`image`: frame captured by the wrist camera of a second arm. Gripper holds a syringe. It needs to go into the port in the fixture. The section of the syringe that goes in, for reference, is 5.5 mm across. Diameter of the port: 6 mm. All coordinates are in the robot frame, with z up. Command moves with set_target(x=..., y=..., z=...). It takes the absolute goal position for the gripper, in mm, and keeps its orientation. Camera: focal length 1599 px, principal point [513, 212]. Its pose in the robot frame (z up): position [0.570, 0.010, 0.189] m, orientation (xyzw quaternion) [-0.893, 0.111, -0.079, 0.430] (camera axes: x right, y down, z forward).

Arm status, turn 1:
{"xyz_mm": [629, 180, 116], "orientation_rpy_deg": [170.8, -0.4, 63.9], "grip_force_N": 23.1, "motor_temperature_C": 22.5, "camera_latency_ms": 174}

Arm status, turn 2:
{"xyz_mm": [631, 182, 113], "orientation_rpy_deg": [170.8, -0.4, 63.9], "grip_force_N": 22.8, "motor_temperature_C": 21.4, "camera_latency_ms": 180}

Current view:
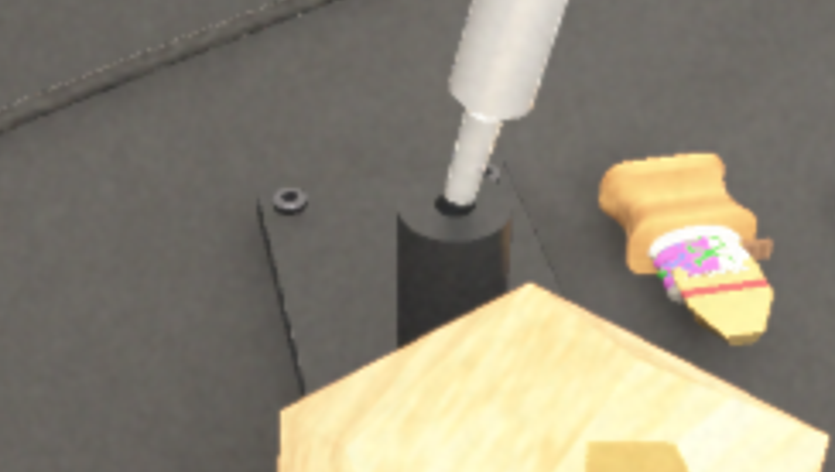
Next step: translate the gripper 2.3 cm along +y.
set_target(x=631, y=205, z=113)

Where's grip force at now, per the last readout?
22.8 N
